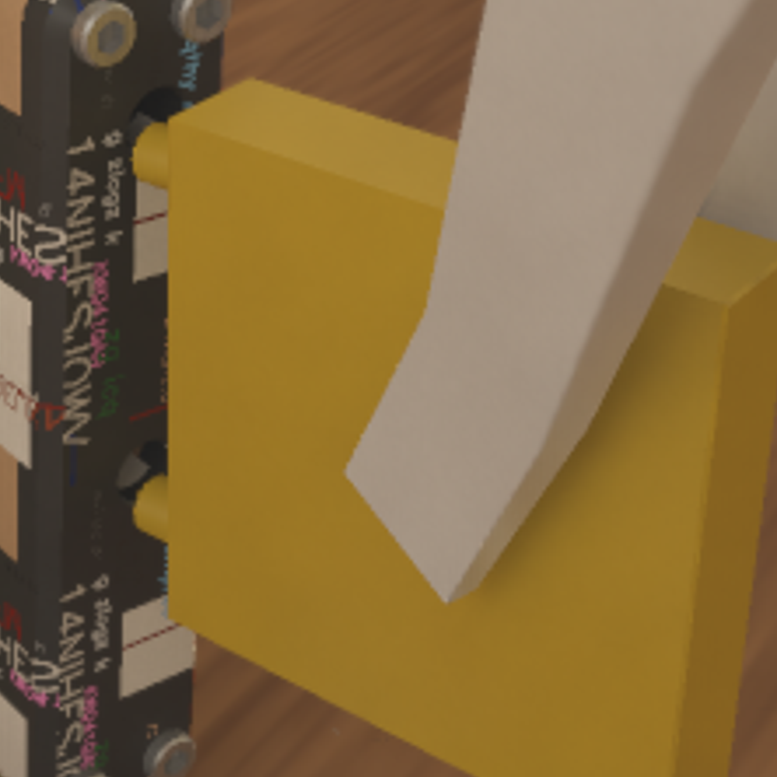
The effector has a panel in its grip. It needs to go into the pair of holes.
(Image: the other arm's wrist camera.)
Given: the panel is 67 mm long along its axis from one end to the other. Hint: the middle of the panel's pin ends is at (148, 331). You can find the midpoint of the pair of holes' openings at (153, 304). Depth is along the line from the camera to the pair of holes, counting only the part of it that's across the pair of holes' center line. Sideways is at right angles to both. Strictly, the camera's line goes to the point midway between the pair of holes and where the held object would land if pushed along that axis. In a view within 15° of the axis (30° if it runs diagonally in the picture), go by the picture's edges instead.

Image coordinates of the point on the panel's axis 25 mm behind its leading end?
(340, 411)
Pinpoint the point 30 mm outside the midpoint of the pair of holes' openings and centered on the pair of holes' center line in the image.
(336, 429)
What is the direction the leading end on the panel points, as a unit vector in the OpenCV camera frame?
[-0.74, -0.25, 0.62]
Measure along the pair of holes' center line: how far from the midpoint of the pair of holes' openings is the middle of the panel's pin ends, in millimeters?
1.9 mm
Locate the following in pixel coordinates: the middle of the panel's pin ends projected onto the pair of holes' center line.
(163, 311)
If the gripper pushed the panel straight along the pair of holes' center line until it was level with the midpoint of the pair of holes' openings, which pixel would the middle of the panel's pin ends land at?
(138, 324)
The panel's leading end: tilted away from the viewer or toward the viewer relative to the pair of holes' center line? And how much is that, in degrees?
toward, 9°
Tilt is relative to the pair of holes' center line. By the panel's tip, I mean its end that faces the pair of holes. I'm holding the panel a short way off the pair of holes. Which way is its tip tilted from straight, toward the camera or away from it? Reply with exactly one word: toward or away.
toward
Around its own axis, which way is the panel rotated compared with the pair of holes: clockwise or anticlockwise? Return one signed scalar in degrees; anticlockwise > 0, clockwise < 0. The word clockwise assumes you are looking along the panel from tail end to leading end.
+1
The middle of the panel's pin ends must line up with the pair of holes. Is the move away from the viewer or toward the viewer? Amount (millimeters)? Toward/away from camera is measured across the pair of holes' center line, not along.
away, 0.1 mm
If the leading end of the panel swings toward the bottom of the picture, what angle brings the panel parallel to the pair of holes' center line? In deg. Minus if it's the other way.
-10
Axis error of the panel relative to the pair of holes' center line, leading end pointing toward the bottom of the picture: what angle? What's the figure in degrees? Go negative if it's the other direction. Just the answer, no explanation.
+10
